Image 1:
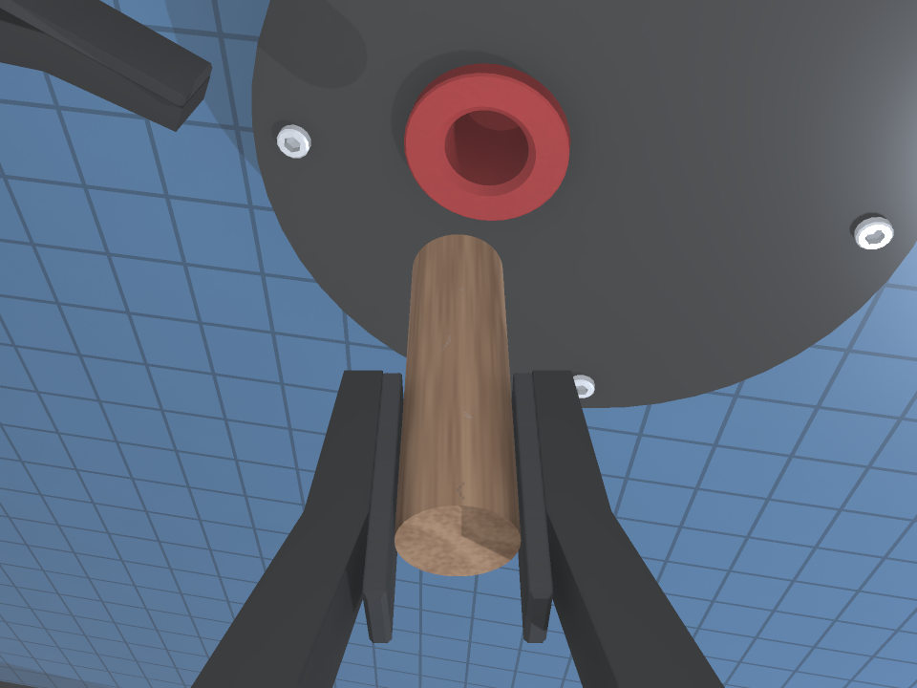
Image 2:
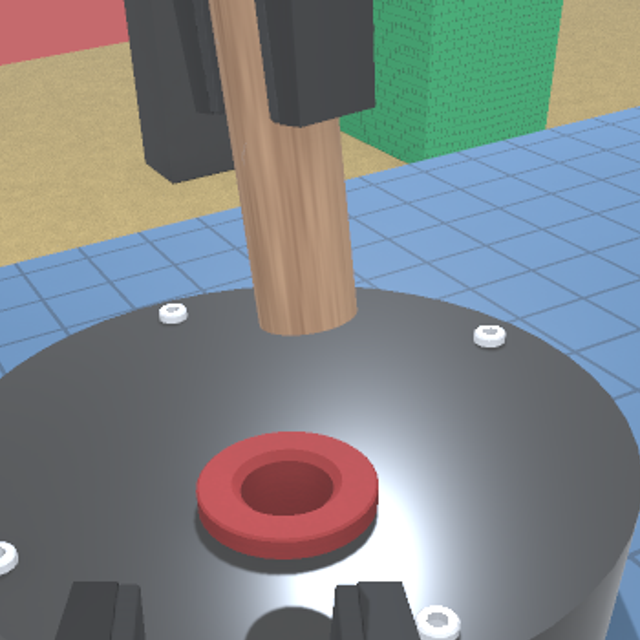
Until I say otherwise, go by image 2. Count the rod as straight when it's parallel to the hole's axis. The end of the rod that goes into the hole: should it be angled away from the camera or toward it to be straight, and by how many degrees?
Away from the camera, 7.1°

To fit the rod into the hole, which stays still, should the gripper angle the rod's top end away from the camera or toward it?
Angle the top end 7.1 degrees toward the camera.

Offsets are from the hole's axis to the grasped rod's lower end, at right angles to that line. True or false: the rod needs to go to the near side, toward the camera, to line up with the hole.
True

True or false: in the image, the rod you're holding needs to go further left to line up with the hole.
True

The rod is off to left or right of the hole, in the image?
Right

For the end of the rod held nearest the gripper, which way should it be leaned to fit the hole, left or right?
right

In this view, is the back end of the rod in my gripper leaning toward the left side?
Yes
